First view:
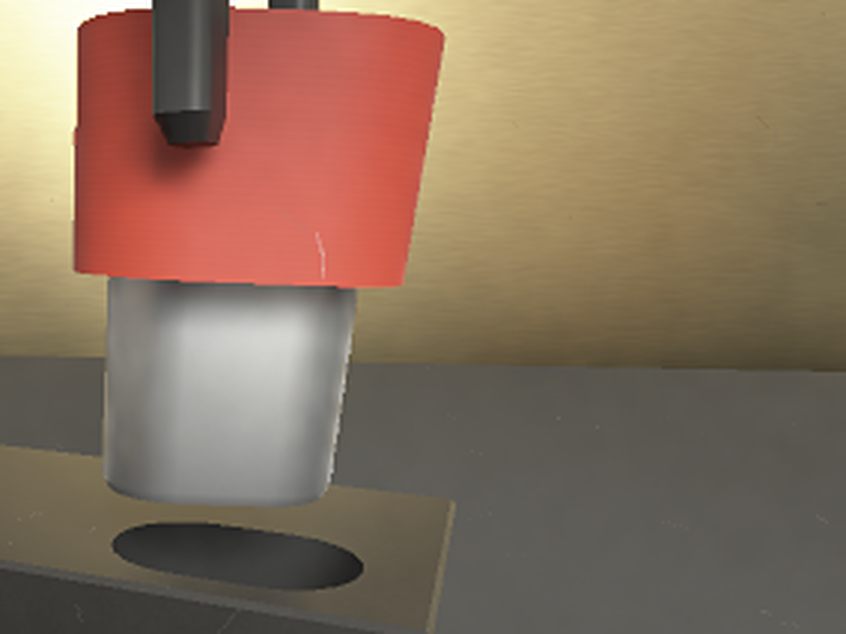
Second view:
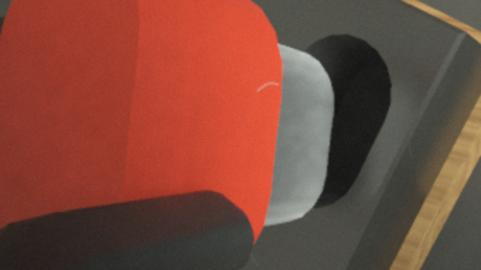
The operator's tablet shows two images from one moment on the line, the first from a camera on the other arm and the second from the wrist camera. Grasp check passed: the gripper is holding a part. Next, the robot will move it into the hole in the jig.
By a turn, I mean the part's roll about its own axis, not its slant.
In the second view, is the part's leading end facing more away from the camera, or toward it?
Away

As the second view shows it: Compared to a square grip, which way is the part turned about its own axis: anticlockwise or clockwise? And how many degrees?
Anticlockwise, 22°
